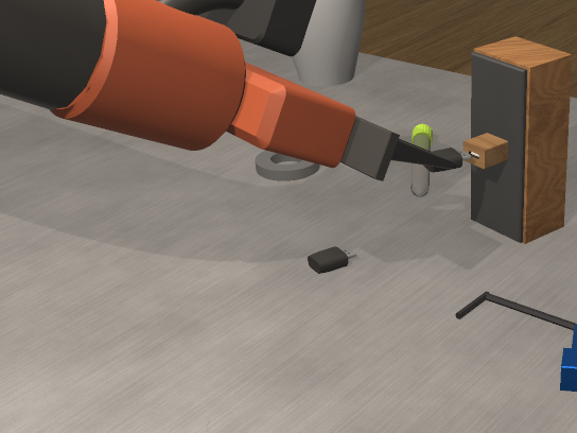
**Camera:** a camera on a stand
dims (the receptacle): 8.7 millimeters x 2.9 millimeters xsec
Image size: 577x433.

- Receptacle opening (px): (473, 155)
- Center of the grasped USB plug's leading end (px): (467, 154)
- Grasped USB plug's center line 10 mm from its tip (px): (451, 158)
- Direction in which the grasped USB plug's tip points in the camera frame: [0.88, -0.23, 0.41]
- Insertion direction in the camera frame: [0.73, -0.34, 0.59]
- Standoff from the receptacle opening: 4 mm
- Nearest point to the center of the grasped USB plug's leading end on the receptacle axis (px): (467, 157)
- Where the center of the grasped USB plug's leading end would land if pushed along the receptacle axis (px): (473, 152)

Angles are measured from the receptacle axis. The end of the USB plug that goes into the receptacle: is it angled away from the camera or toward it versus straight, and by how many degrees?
Toward the camera, 13°

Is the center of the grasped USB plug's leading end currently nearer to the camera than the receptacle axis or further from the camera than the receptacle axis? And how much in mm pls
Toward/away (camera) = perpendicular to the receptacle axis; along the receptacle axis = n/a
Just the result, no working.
Nearer, 1 mm

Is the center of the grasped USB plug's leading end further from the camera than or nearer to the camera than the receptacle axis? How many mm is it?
Nearer, 1 mm

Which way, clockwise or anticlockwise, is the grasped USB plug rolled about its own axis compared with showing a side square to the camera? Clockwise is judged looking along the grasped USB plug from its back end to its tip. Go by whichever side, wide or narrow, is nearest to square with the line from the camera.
Clockwise

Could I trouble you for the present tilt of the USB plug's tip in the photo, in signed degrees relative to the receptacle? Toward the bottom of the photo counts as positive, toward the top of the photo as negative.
+7°

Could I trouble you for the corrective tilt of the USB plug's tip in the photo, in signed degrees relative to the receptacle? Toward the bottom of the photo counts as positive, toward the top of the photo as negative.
-7°
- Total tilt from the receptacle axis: 15 degrees
